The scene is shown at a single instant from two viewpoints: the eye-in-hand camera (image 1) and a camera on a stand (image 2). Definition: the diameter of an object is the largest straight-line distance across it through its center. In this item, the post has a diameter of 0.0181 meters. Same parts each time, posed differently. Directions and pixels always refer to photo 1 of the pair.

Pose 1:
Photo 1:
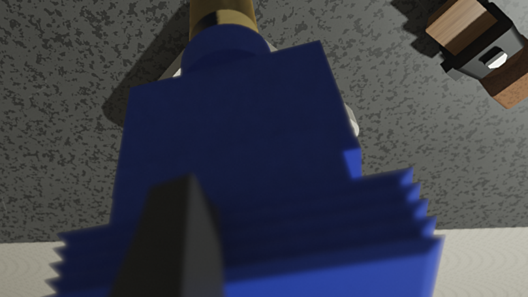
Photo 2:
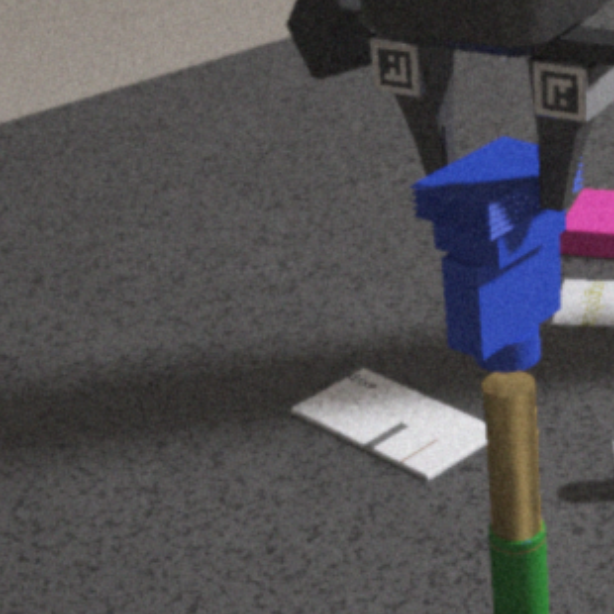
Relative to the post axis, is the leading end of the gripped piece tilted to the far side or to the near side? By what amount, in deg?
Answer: 0.0 degrees

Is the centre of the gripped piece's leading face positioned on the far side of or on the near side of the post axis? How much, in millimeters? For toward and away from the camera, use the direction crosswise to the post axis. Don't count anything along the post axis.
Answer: 0.0 mm

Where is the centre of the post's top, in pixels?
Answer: (224, 43)

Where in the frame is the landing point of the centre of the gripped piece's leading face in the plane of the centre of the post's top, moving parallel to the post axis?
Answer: (224, 43)

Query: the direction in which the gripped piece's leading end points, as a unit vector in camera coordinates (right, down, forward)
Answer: [0.00, -0.74, 0.68]

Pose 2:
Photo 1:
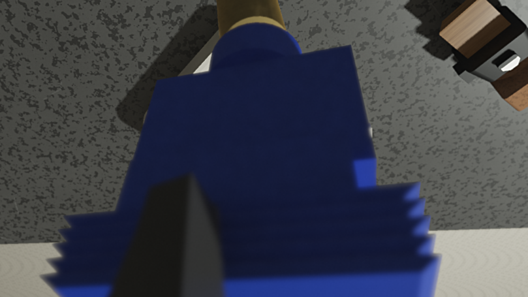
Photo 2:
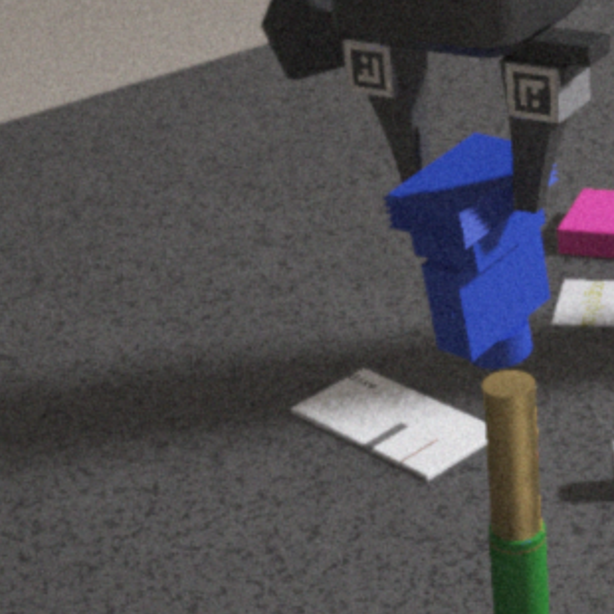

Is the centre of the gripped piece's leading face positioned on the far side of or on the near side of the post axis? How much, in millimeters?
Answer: near side, 3.0 mm

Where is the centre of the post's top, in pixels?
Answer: (254, 49)

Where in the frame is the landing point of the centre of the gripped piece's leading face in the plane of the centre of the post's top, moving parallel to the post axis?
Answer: (251, 39)

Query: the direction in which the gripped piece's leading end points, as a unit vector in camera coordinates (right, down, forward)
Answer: [0.12, -0.74, 0.67]
